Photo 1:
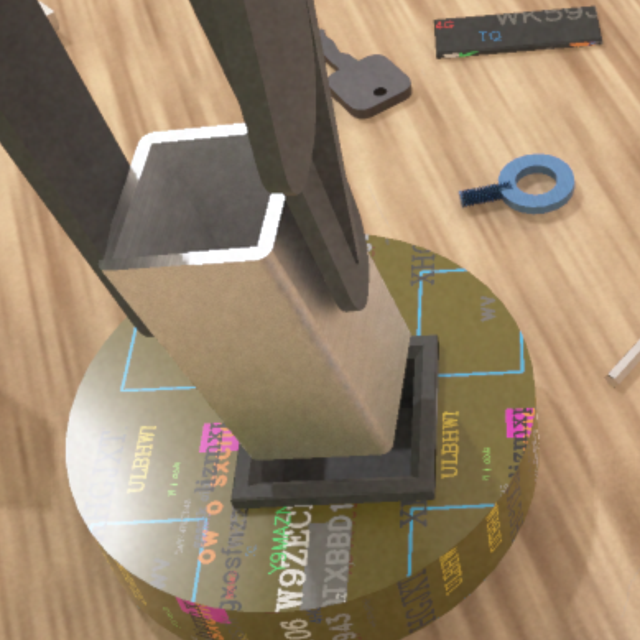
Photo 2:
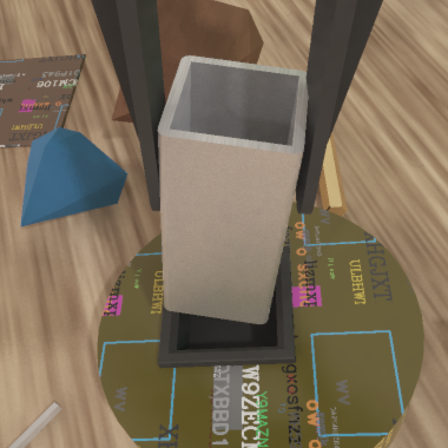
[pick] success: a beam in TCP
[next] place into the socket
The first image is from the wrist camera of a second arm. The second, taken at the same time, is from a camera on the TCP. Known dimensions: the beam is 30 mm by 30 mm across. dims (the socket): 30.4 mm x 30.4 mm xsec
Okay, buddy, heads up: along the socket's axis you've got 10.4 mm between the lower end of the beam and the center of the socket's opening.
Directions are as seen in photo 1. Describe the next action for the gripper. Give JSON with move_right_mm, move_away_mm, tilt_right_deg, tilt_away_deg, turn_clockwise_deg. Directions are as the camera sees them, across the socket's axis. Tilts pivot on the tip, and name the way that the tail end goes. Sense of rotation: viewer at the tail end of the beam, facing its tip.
{"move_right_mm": 0.4, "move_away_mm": 2.4, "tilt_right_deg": 11, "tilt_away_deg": 1, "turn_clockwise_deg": -7}

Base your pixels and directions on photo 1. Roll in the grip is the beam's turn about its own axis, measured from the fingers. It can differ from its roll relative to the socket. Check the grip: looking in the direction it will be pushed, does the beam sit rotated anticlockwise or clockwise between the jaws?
It sits rotated clockwise between the jaws.

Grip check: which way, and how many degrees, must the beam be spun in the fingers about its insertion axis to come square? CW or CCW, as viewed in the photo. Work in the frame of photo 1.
CCW 6.7°

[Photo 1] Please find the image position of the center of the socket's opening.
(338, 412)

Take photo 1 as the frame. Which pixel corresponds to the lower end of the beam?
(331, 392)

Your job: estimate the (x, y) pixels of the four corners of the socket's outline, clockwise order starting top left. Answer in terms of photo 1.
(273, 359), (413, 352), (408, 470), (258, 477)

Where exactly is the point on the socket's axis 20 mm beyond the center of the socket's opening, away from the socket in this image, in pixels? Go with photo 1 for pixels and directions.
(323, 353)

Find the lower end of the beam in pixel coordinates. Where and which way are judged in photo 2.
(222, 276)

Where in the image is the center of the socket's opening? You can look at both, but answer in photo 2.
(226, 301)

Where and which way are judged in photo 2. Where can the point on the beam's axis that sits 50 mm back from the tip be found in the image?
(234, 145)

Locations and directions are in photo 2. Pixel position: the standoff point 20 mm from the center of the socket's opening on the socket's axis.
(218, 264)

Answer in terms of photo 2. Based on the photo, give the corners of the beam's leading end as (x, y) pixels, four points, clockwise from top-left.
(181, 232), (275, 246), (267, 325), (162, 309)

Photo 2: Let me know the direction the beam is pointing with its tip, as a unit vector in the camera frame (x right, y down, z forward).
[-0.07, 0.63, 0.77]

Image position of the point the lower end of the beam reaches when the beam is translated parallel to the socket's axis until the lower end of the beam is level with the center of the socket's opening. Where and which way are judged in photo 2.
(226, 294)

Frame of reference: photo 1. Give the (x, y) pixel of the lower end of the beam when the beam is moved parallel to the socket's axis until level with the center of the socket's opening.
(339, 422)
